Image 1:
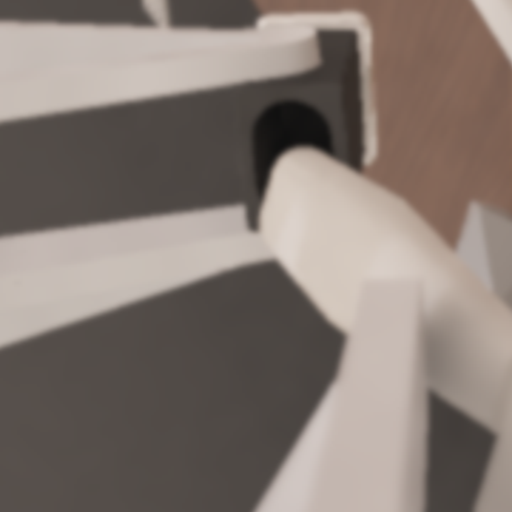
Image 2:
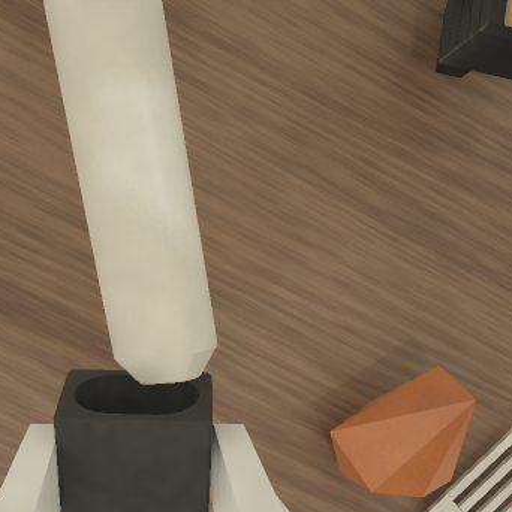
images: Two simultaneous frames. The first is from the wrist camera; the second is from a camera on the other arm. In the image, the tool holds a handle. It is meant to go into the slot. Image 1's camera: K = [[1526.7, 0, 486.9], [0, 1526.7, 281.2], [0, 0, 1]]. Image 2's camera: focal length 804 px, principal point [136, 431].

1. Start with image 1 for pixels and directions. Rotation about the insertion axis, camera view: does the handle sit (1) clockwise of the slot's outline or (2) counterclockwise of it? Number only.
1
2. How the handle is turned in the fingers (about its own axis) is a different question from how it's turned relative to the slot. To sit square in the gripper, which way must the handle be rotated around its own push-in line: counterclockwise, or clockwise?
It must be rotated counterclockwise, by 19.7 degrees.
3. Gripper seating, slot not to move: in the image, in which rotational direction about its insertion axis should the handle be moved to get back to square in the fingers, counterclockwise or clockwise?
Counterclockwise
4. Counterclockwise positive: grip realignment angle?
+19.7°
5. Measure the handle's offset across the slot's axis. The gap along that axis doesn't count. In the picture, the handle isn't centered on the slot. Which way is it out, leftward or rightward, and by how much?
Rightward, 1.7 mm
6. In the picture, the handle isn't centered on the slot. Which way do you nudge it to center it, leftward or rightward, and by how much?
Leftward, 1.7 mm
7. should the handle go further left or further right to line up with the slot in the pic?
further left
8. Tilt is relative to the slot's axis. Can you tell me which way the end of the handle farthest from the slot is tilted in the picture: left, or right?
Right
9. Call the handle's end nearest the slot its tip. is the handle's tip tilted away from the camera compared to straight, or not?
yes
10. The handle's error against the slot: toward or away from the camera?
Away
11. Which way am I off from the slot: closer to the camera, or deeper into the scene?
Deeper into the scene.
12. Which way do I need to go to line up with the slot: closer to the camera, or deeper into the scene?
Closer to the camera.
